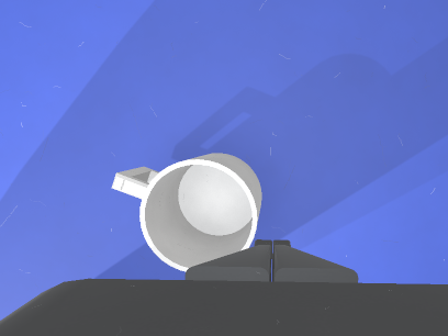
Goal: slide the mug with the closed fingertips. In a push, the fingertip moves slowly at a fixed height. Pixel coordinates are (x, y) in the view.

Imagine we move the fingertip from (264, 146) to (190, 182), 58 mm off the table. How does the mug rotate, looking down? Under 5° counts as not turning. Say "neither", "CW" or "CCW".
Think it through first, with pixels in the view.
In the view, it goes mostly left.
The center of mass is at (205, 201). Projected to the push's height, it's at (199, 206).
The push's line passes above the center of mass.
Pushing left, above the center of mass, turns it counterclockwise.
Answer: CCW
